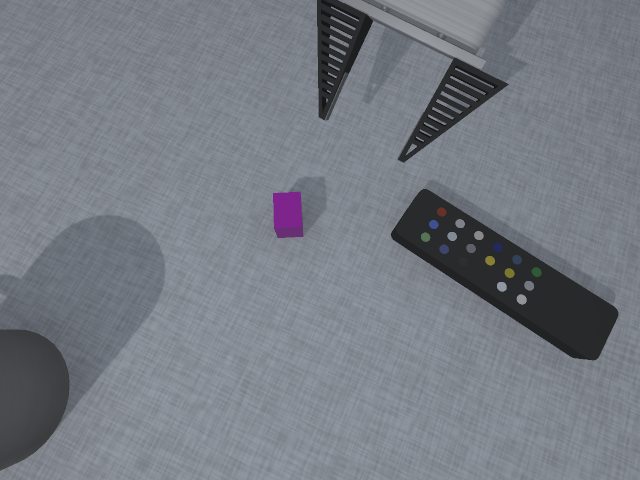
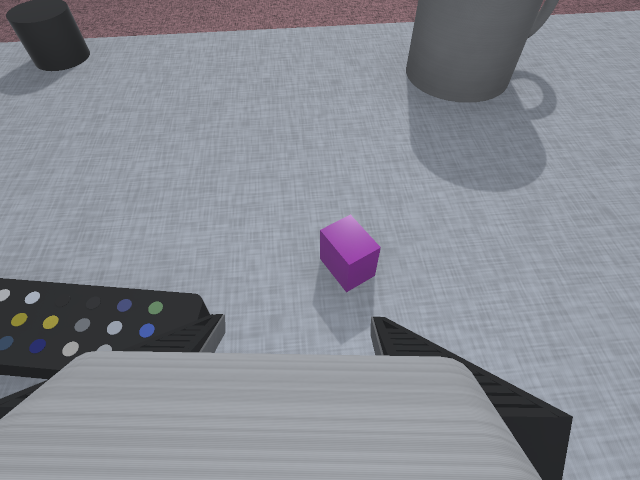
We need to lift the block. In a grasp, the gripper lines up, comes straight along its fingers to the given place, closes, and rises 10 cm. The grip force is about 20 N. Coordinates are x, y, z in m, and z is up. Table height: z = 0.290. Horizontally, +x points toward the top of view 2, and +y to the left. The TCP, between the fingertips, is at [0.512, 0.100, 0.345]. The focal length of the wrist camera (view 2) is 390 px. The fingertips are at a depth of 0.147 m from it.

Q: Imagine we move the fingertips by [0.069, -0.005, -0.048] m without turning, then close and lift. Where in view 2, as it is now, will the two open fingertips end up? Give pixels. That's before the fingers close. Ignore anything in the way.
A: [268, 250] and [362, 251]

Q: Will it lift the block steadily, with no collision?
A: No.

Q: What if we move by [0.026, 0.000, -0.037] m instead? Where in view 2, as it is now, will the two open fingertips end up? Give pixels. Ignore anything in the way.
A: [247, 306] and [358, 308]

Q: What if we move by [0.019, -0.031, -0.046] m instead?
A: [309, 327] and [419, 329]
